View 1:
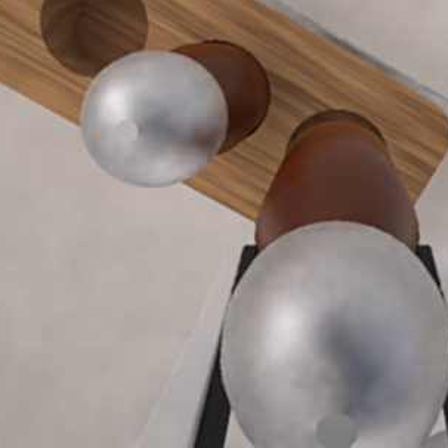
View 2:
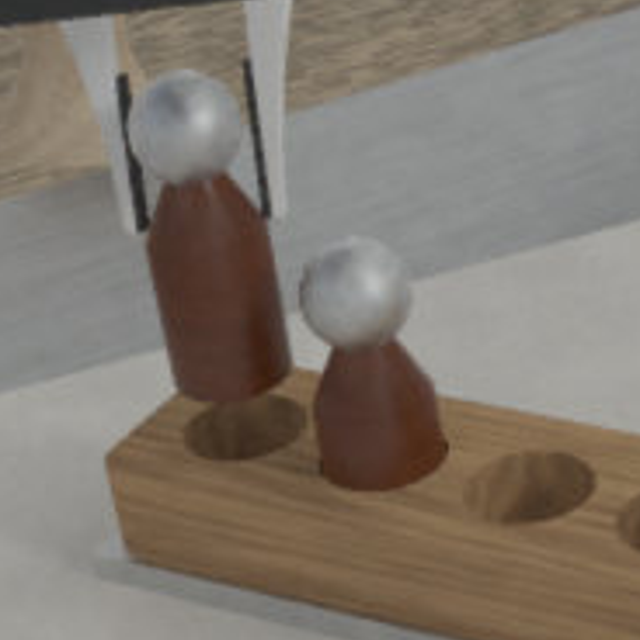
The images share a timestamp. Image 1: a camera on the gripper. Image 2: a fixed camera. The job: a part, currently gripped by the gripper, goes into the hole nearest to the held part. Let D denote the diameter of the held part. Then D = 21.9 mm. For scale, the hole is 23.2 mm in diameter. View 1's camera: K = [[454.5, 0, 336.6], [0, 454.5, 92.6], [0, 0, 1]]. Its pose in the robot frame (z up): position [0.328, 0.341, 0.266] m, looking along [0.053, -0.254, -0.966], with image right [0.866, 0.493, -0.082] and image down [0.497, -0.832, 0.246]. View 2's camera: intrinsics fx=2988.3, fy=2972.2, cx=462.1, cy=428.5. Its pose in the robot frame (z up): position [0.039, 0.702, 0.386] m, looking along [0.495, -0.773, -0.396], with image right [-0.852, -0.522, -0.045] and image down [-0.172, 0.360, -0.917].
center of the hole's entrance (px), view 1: [336, 161]
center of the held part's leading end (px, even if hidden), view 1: [337, 175]
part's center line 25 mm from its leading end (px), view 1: [337, 226]
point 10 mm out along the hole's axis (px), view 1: [336, 174]
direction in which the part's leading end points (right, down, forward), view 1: [0.00, -0.11, 0.99]
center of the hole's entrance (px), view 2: [245, 427]
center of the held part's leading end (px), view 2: [233, 373]
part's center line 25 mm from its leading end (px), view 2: [209, 251]
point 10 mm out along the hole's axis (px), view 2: [236, 380]
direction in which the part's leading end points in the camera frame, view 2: [0.13, 0.85, 0.52]
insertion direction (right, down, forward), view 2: [0.13, 0.85, 0.52]
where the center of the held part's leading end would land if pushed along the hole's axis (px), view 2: [244, 427]
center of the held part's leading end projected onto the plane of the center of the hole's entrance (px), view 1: [337, 160]

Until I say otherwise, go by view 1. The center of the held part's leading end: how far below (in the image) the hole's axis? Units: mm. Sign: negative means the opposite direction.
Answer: -0.1
